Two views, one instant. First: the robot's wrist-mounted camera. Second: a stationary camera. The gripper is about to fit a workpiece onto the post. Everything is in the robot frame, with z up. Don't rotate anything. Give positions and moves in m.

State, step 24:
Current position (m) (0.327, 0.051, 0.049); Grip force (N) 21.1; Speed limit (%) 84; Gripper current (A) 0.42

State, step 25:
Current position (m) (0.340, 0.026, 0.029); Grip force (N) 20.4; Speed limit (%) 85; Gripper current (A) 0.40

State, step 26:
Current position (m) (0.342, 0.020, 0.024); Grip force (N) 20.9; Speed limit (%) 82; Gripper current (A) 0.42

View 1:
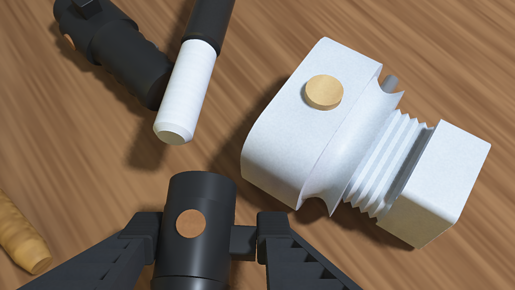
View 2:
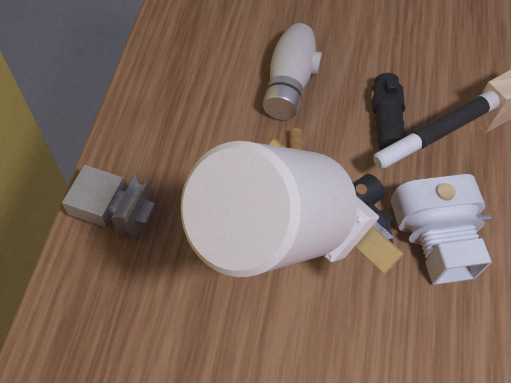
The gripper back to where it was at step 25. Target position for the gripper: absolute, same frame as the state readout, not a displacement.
(0.340, 0.026, 0.029)
